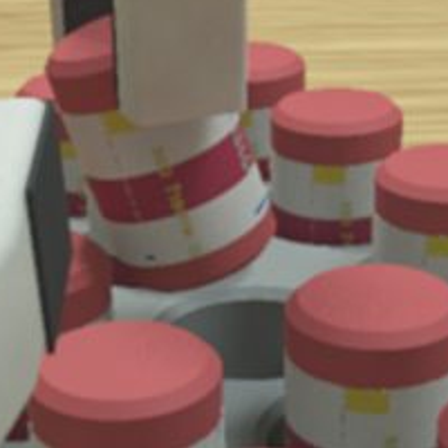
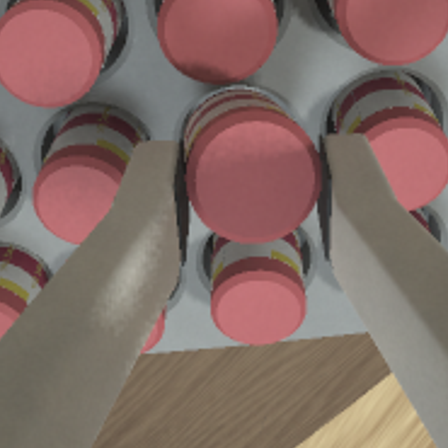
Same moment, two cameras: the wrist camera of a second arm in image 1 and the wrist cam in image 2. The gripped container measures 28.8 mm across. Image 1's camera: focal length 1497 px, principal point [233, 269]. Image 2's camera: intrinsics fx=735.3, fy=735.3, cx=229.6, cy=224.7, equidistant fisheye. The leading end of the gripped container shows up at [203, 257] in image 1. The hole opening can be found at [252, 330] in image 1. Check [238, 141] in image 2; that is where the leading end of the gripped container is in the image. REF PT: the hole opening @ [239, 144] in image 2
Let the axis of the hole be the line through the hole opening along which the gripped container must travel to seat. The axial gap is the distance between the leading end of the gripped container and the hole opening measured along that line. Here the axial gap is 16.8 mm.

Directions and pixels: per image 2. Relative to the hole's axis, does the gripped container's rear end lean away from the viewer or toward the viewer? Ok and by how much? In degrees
toward, 16°

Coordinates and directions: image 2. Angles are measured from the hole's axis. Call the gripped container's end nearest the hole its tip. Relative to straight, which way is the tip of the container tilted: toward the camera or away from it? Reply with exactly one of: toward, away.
away

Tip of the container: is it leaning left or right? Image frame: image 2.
Left.

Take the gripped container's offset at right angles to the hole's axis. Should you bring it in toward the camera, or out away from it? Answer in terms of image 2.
Out away from it

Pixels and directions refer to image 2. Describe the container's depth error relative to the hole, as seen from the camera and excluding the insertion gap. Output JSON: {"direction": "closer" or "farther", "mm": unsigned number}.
{"direction": "closer", "mm": 9.4}

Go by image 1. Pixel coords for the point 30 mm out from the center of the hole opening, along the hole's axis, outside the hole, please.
[250, 181]

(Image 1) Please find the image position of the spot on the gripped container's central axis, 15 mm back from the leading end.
[176, 184]

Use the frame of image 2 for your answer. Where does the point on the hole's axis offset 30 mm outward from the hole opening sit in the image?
[240, 197]

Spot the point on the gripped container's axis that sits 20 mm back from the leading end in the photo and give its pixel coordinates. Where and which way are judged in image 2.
[244, 156]

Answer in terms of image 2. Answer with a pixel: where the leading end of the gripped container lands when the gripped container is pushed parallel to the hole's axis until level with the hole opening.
[238, 115]

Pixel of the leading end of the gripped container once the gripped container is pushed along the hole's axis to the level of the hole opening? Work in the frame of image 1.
[206, 340]
